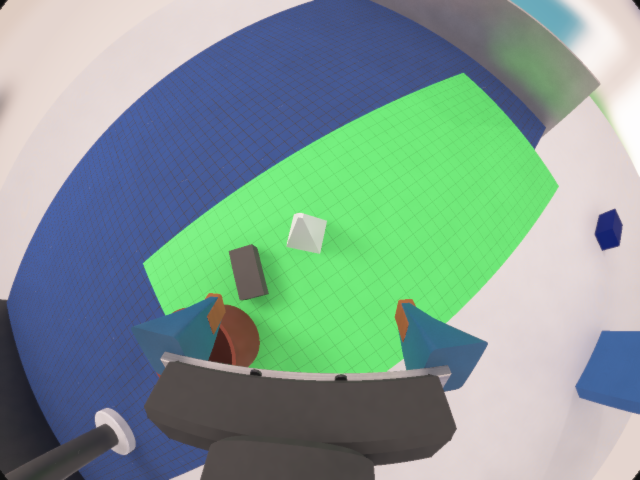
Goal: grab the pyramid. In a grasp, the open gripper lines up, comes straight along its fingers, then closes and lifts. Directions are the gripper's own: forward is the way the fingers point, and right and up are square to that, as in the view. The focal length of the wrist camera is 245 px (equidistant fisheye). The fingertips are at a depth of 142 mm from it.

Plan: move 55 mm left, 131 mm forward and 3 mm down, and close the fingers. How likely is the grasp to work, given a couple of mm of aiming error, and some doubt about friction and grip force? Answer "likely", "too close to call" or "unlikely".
too close to call
